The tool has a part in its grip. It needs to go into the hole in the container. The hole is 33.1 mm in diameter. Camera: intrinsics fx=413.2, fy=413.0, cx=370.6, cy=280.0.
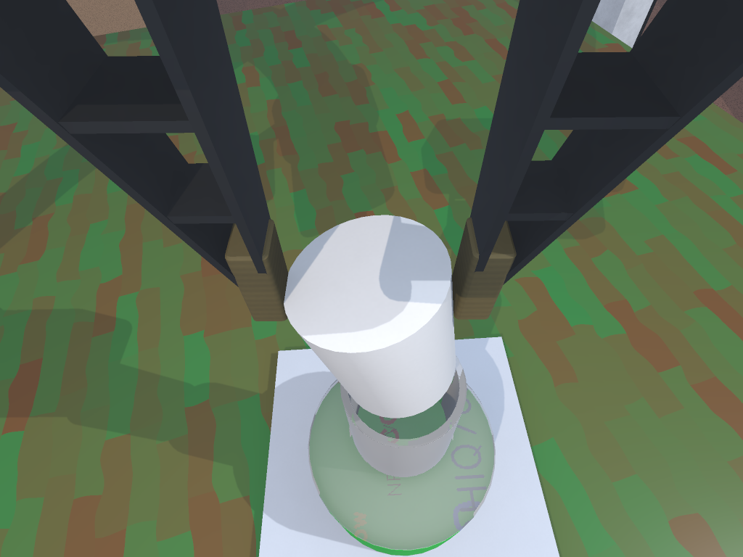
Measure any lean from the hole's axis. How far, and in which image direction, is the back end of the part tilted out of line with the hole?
11° to the left
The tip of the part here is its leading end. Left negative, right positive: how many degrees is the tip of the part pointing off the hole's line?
11°
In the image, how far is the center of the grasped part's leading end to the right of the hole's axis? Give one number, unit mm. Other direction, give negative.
-1.6
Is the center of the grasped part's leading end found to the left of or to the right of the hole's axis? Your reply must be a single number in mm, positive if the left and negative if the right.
1.6
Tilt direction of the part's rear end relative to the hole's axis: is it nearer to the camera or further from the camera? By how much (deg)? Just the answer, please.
1 degree further
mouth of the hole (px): (402, 381)
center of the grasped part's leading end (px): (397, 361)
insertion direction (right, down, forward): [0.05, 0.59, 0.81]
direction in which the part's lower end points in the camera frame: [0.23, 0.61, 0.76]
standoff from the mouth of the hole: 14.0 mm
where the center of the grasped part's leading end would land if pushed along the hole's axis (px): (397, 382)
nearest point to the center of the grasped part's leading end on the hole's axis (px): (403, 361)
